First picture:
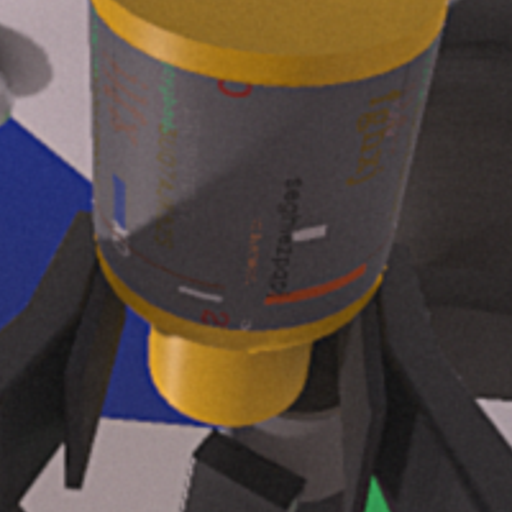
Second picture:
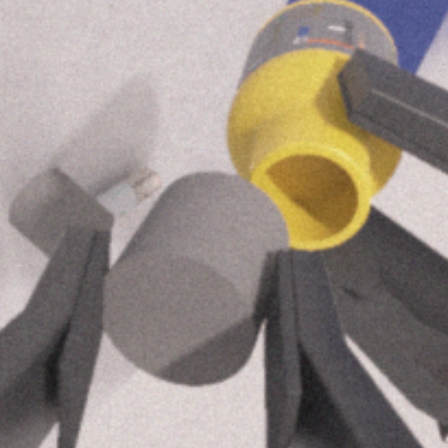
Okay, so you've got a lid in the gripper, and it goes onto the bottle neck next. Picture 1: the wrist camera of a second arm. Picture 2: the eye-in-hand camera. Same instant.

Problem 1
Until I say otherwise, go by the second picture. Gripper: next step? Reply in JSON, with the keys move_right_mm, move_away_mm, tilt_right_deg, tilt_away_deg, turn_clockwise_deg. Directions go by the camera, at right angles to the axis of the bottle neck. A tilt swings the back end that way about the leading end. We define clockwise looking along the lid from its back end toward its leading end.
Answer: {"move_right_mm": 17.1, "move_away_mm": -7.4, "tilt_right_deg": 7, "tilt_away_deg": -1, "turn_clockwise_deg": 0}
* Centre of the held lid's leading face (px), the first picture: (301, 347)
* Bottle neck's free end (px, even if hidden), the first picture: (228, 361)
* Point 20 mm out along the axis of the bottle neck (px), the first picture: (221, 430)
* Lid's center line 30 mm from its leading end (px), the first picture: (296, 430)
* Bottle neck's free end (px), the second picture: (306, 199)
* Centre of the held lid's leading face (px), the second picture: (219, 233)
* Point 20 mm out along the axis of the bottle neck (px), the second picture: (301, 248)
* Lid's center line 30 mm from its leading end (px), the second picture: (176, 317)
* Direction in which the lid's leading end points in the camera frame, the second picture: [0.30, -0.47, 0.83]
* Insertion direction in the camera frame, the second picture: [0.18, -0.47, 0.86]
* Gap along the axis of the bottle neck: 9.1 mm
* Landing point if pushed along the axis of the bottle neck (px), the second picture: (225, 212)
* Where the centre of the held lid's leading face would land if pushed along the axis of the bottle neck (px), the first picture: (307, 315)
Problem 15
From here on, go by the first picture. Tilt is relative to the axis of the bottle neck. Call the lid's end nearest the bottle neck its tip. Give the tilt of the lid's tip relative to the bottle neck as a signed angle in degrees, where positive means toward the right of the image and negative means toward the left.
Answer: -4°
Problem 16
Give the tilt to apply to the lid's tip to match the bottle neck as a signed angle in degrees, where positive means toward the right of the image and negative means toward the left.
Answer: +4°
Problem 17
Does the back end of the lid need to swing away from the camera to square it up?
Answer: No
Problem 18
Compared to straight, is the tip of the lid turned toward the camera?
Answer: Yes
